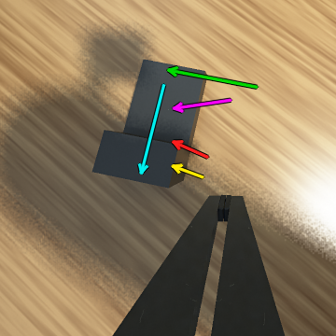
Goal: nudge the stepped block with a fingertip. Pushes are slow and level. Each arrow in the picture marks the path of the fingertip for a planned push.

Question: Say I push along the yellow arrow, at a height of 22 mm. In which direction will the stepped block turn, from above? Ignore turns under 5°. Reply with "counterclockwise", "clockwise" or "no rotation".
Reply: clockwise
